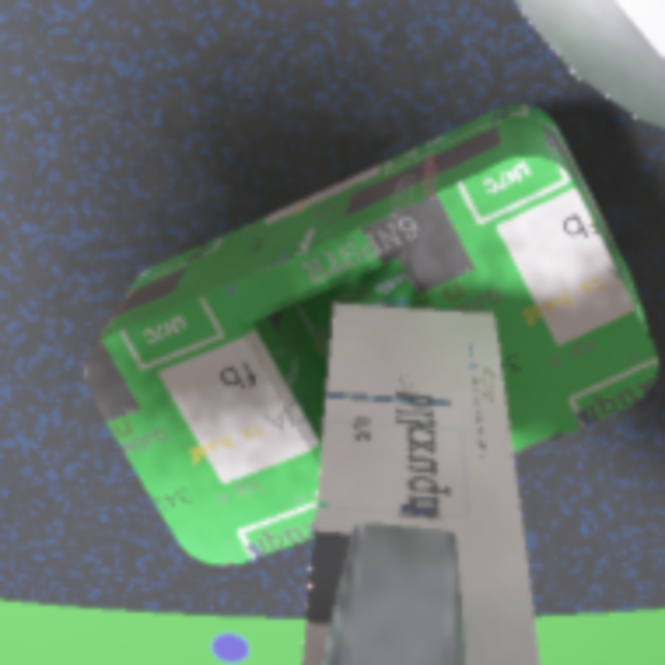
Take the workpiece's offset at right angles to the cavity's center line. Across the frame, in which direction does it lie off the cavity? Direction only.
right

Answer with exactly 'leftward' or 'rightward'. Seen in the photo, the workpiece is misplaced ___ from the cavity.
rightward

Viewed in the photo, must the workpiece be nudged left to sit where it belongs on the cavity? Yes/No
Yes

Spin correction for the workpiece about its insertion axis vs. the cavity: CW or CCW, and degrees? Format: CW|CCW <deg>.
CCW 32

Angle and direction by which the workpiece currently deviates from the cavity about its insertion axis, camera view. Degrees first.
32° clockwise

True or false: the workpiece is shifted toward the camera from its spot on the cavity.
True

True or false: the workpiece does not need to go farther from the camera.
False

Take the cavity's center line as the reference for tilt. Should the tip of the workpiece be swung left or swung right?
It should be swung right.

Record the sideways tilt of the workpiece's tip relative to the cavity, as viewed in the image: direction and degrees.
Left, 3°

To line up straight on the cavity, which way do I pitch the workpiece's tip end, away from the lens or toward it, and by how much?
Away from the lens, 6°
